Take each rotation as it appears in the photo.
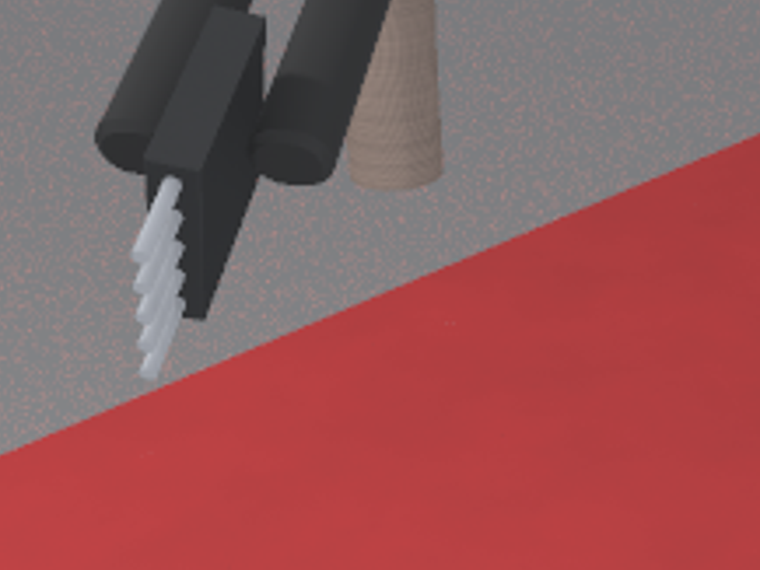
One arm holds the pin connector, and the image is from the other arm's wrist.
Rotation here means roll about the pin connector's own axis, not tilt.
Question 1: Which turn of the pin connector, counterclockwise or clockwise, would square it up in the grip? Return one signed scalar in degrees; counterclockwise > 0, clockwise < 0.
11
